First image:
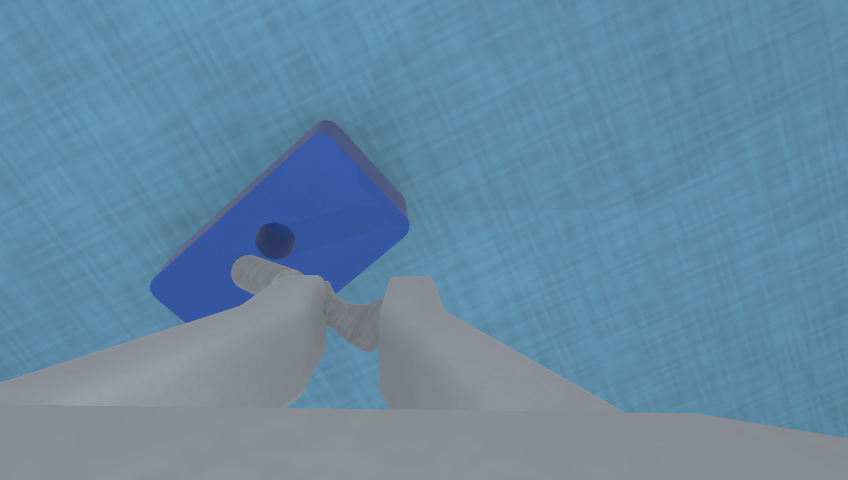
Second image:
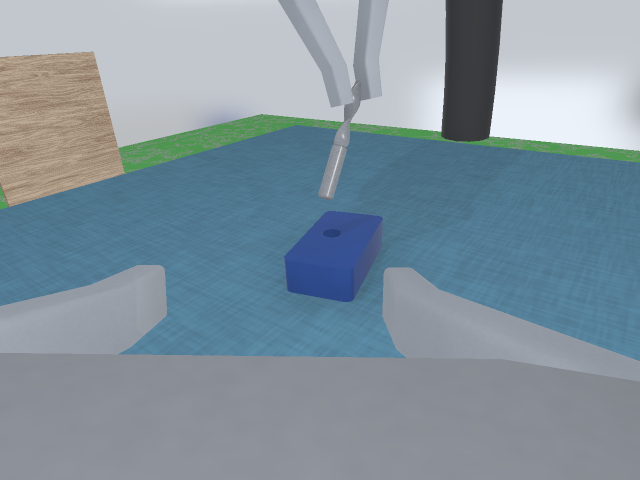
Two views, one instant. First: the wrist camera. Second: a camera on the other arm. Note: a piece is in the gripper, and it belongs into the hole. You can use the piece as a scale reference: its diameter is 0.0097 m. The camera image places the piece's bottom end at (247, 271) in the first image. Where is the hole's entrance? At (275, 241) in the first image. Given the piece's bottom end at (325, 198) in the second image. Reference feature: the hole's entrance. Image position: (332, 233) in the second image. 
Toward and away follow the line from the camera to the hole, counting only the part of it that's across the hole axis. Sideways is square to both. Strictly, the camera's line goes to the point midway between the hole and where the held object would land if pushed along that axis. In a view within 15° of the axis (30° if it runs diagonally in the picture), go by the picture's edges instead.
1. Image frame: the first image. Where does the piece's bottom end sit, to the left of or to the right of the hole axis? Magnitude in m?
Left, 0.004 m
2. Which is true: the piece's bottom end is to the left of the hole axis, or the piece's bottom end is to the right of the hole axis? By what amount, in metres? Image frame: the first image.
Left, 0.004 m
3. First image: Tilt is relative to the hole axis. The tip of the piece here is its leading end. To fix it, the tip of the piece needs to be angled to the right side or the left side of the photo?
It needs to be angled to the right side.
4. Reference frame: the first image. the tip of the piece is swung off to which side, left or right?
left
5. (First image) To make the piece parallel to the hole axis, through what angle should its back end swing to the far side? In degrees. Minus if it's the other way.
26
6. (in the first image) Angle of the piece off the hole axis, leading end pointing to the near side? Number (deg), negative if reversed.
-26
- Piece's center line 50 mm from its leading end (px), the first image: (317, 301)
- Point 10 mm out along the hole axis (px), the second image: (331, 219)
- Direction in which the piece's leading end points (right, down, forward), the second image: [-0.28, 0.96, -0.01]
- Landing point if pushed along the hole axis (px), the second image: (326, 234)
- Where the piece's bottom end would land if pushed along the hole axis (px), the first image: (262, 239)
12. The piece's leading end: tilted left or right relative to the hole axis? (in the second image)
Left
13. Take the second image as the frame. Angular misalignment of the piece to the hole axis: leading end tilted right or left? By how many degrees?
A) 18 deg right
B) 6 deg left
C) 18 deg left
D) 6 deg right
C
